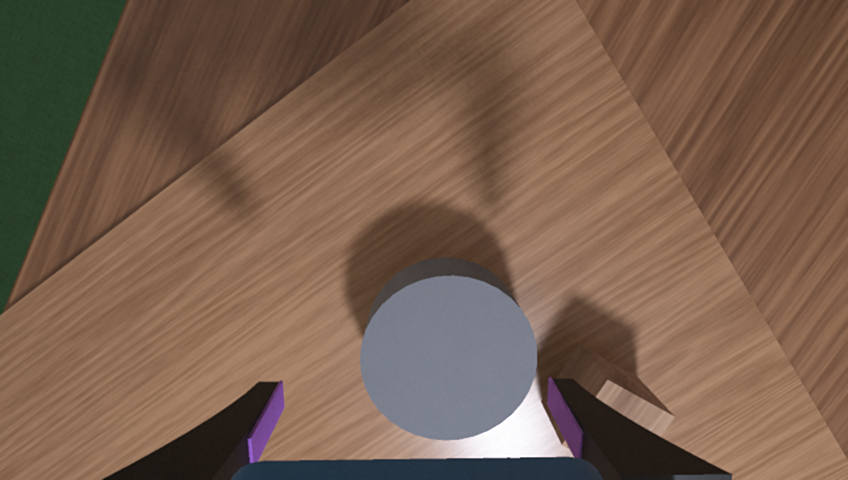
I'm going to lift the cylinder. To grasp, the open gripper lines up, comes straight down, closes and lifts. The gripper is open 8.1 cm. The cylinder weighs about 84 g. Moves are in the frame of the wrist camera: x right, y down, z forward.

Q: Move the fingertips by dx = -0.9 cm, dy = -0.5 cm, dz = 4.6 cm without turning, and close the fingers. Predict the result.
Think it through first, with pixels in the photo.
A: Open fingertips: (296, 343) and (496, 341)
Their height above the table: 1.1 cm
Way in: a finger hits the cylinder at (503, 369).
Answer: A finger hits the cylinder on the way in.

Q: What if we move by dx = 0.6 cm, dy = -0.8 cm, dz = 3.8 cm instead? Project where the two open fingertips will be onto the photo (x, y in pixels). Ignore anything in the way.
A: (328, 341) and (537, 339)

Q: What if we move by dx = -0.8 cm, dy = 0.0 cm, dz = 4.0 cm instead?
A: (294, 360) and (501, 358)
